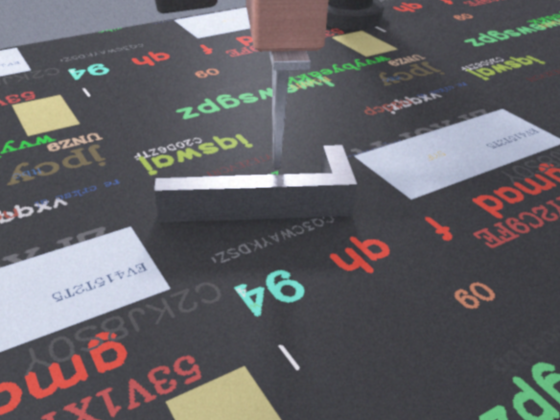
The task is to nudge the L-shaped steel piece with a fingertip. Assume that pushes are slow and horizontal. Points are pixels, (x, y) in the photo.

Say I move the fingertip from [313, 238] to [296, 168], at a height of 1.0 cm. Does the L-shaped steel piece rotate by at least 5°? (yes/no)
yes
